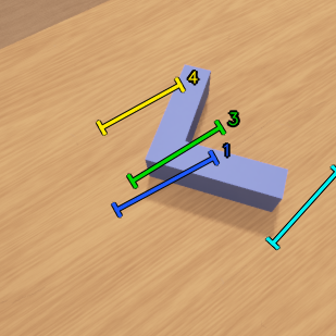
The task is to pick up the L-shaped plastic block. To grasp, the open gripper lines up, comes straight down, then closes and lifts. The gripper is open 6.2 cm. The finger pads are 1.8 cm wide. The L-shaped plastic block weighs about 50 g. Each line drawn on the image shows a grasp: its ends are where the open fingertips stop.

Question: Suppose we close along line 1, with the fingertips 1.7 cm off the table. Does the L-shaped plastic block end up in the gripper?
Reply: No.
